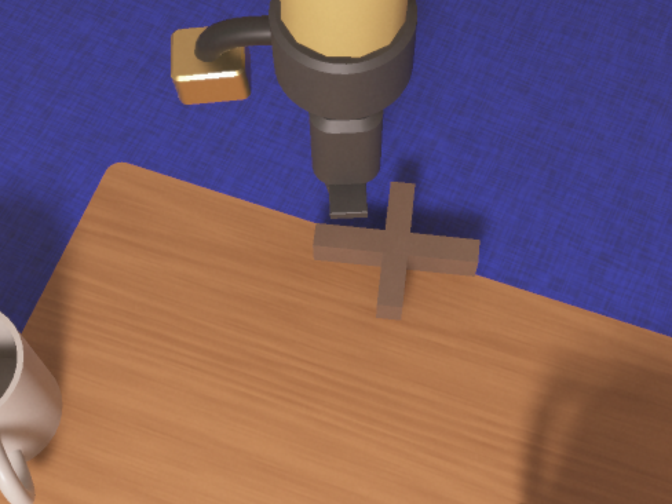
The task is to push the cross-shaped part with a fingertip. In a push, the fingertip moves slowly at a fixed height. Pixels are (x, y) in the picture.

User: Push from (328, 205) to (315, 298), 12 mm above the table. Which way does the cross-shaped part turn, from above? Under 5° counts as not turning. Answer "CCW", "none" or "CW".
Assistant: CCW

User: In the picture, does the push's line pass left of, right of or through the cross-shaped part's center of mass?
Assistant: Left of it

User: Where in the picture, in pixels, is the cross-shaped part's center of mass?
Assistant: (395, 250)
